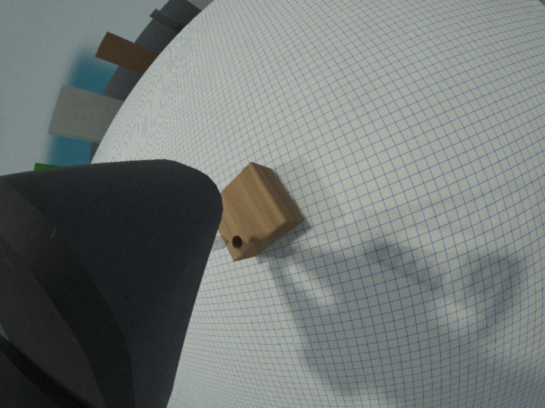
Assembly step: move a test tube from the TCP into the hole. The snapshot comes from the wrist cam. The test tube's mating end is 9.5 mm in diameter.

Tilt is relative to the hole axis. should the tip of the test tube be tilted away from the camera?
no
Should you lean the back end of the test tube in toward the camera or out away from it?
away
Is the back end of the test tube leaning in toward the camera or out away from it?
toward
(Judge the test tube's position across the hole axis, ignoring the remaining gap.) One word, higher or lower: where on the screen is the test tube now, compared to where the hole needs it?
higher
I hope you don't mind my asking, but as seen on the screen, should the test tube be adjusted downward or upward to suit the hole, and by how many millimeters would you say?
Downward, 1.3 mm
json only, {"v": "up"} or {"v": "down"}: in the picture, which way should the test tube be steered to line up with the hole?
{"v": "down"}
